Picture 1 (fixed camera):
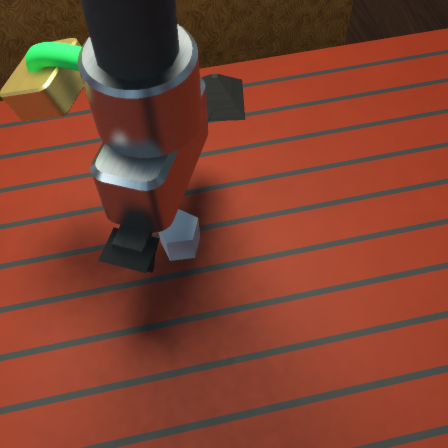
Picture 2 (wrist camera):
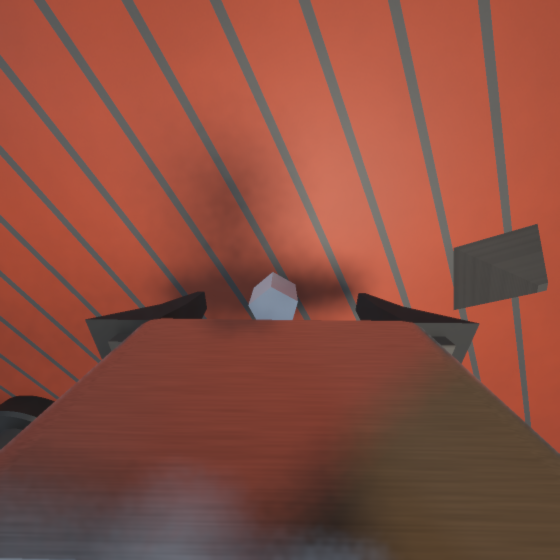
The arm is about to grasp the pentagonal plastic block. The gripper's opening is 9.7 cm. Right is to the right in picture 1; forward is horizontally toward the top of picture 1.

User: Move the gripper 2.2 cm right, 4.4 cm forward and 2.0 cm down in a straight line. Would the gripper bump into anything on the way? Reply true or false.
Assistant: true
